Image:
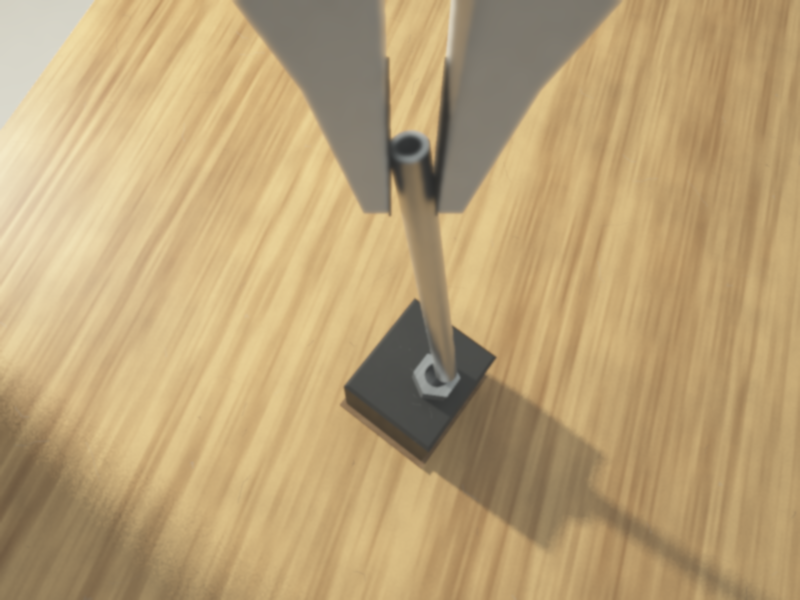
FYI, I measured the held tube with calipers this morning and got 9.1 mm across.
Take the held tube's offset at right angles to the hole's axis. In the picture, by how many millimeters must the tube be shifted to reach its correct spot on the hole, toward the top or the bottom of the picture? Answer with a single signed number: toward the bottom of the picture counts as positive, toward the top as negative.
+1 mm
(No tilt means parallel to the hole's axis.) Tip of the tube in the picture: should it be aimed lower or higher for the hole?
higher
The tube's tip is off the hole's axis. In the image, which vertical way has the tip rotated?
Down
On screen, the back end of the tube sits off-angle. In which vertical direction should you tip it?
Down
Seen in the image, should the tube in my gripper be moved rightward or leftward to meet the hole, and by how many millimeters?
Leftward, 4 mm
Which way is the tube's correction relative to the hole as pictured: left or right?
Left
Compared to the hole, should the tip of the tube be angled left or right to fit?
Left.
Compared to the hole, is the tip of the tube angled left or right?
Right.
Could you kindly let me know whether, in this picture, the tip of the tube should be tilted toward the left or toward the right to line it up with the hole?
The tip should be tilted toward the left.
